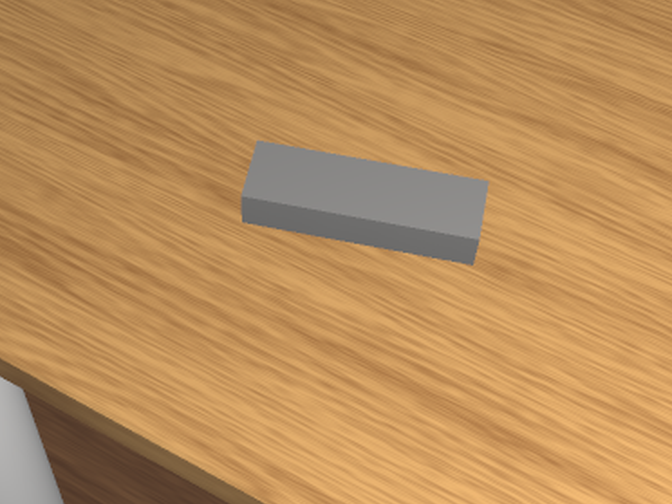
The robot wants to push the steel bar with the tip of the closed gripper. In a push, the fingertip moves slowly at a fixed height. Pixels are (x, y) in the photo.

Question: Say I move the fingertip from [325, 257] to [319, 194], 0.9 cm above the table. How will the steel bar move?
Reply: It slides, and turns clockwise by about 30° (seen from above).
